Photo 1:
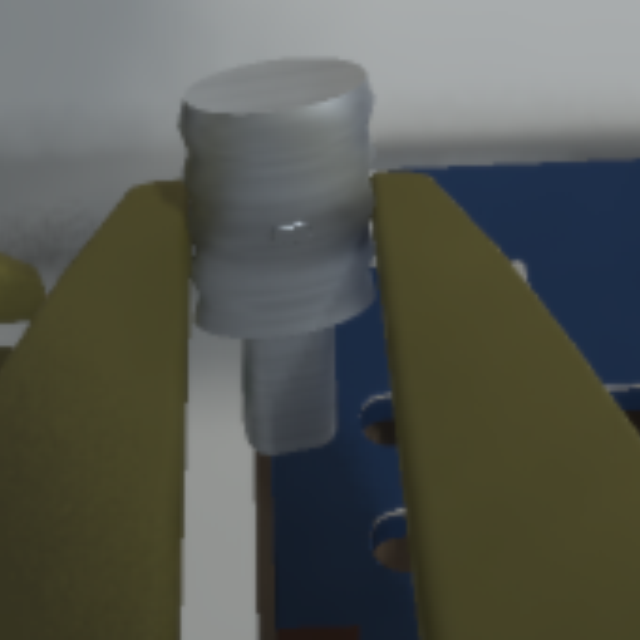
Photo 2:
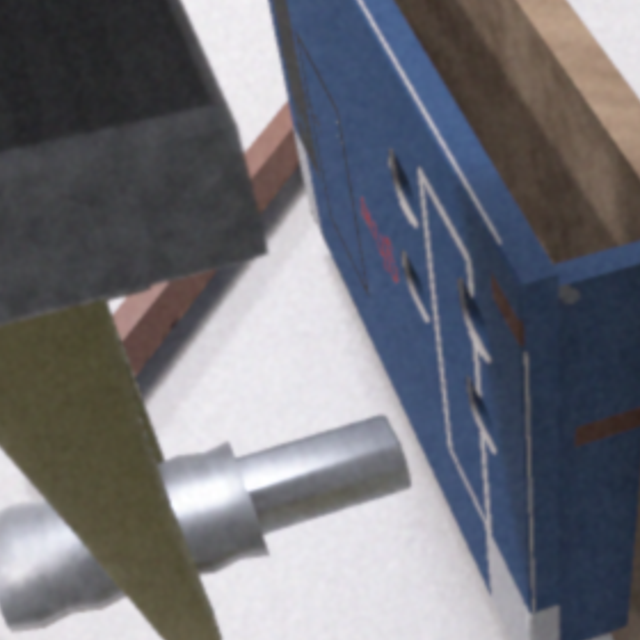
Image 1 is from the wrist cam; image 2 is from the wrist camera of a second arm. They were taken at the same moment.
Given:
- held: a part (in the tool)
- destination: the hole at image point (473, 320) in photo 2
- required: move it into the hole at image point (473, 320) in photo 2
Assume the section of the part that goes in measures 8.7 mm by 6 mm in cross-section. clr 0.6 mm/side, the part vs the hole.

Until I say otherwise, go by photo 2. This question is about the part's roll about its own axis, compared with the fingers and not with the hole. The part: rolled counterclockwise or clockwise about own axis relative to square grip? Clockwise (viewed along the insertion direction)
counterclockwise
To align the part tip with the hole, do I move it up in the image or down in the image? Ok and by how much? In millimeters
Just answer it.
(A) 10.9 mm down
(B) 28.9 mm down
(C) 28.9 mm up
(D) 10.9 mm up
D
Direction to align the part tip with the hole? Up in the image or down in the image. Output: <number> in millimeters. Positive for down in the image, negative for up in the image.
-10.9
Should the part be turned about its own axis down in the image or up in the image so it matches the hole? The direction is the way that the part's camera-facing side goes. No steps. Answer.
down
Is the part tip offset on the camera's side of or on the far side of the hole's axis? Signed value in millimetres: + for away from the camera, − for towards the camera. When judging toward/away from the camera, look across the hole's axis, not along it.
-6.5
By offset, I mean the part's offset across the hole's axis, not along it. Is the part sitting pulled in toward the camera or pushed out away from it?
Pulled in toward the camera, 6.5 mm.
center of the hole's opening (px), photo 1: (422, 539)
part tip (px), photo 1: (290, 428)
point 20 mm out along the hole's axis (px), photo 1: (425, 391)
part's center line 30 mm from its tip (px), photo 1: (279, 179)
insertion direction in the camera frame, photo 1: [0.05, 0.86, 0.51]
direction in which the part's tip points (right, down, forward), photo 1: [0.05, 0.86, 0.51]
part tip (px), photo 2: (397, 450)
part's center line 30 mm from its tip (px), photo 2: (104, 540)
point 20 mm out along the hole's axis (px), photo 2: (295, 370)
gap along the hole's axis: 13.2 mm
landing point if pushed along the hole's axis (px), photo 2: (516, 414)
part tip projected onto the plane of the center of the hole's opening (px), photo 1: (294, 522)
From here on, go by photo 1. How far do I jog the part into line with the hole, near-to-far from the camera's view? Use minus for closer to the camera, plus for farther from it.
-1.8 mm
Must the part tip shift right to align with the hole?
yes
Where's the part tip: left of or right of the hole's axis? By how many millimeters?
left, 12.6 mm
